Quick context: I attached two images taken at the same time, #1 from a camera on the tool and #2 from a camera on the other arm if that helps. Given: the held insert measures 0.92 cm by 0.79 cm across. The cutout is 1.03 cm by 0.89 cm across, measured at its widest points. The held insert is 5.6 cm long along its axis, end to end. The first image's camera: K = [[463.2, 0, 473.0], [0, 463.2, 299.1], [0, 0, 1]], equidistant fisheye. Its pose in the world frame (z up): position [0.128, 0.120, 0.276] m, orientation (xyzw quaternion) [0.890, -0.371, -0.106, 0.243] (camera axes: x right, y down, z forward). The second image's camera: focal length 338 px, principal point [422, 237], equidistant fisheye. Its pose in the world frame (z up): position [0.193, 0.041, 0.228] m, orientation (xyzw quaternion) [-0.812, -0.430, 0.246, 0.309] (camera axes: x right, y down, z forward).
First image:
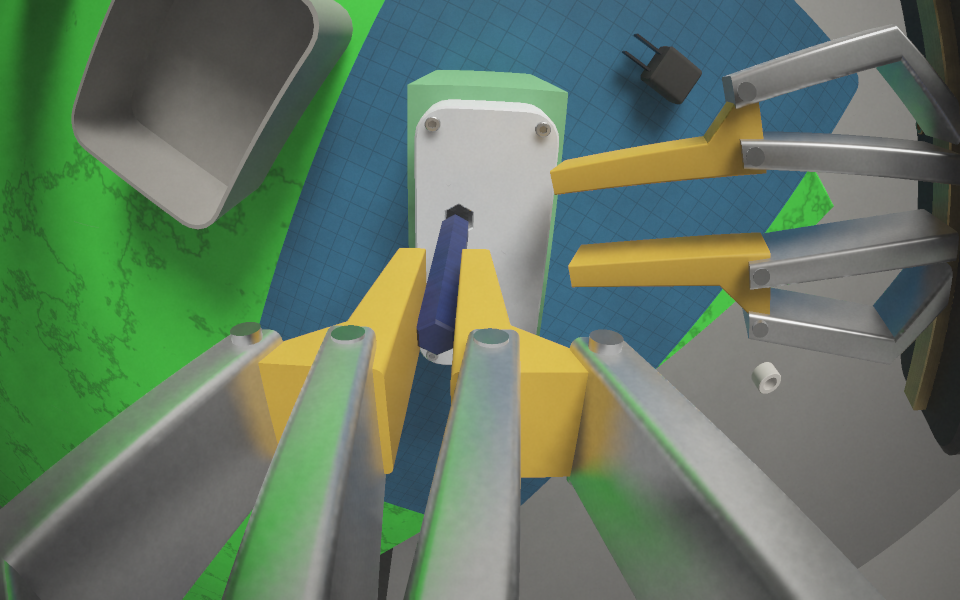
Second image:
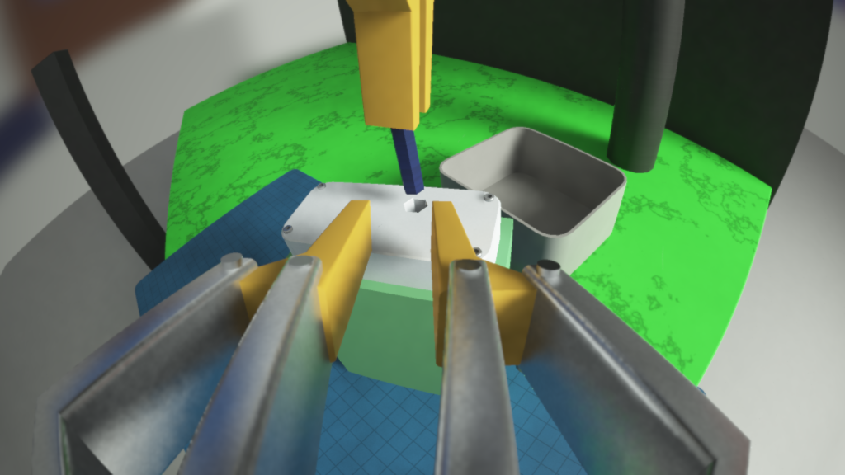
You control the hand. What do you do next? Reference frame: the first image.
Shift the held insert 0.6 mm right. Then push it straight in.
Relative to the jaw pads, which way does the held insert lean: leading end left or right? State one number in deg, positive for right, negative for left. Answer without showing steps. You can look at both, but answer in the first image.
+2
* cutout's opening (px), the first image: [458, 219]
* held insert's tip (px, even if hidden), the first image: [455, 227]
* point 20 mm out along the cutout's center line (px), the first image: [455, 245]
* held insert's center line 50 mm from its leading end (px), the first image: [438, 323]
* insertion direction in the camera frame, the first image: [0.01, -0.51, 0.86]
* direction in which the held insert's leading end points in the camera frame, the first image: [0.04, -0.54, 0.84]
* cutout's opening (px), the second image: [415, 204]
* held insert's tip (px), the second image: [414, 190]
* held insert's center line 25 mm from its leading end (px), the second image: [403, 136]
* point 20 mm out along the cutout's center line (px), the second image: [408, 166]
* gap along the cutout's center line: 7.6 mm
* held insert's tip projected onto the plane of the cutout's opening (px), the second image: [416, 204]
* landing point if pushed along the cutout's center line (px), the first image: [456, 218]
